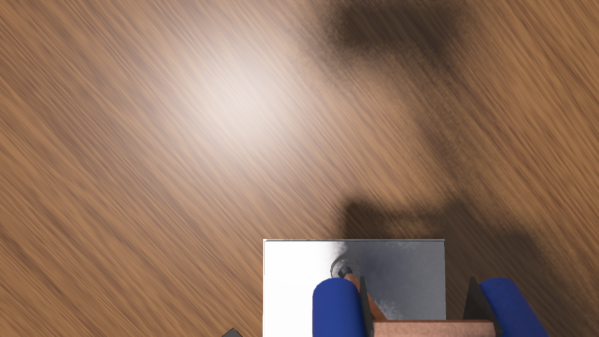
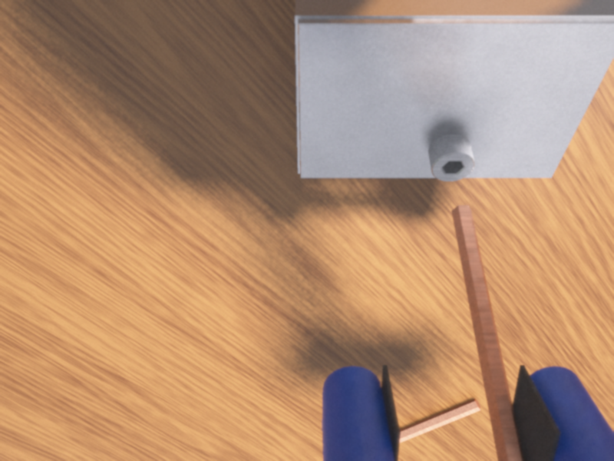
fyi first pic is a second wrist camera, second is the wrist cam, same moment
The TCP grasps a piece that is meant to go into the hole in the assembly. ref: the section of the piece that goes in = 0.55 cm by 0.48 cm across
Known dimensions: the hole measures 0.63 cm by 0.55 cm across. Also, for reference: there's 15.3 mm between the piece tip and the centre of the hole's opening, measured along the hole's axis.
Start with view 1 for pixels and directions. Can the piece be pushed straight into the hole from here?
Yes. It's lined up and straight, so slide it straight in.
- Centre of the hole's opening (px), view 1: [345, 273]
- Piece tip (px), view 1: [349, 279]
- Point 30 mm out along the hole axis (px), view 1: [354, 286]
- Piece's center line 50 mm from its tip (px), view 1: [368, 309]
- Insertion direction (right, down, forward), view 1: [0.00, 0.07, 1.00]
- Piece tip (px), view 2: [461, 209]
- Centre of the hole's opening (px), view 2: [453, 168]
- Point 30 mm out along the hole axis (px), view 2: [470, 254]
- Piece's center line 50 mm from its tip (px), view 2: [496, 385]
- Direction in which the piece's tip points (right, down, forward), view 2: [0.00, -0.81, 0.59]
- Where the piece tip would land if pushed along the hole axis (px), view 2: [452, 168]
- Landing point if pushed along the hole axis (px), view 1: [346, 273]
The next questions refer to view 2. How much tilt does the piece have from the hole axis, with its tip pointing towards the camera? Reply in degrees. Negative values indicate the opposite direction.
-0.2
